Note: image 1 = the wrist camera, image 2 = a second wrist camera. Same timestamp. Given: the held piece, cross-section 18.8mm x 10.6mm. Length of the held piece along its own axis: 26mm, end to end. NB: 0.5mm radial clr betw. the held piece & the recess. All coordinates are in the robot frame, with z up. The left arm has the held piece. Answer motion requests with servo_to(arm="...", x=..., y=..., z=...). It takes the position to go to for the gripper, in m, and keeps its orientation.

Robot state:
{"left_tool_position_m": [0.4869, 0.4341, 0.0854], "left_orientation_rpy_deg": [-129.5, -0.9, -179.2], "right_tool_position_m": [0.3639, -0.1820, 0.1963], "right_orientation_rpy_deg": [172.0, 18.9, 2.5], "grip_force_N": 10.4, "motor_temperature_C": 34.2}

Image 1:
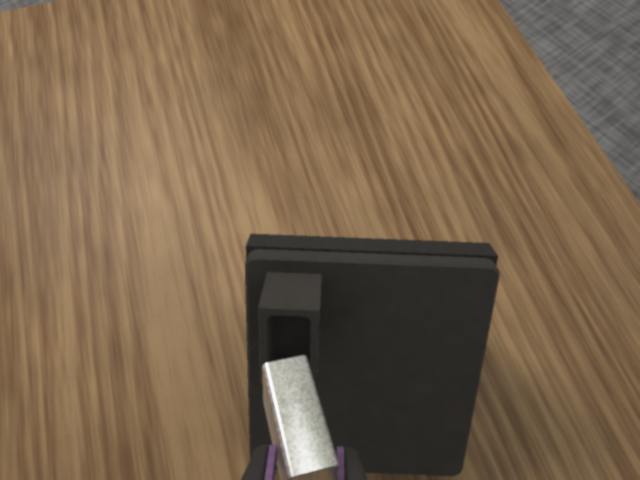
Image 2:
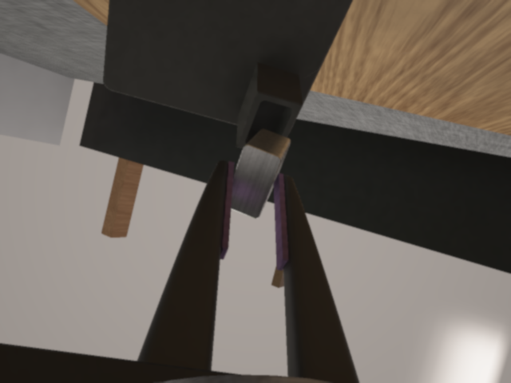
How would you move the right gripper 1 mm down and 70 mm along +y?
servo_to(arm="right", x=0.3639, y=-0.1120, z=0.1953)
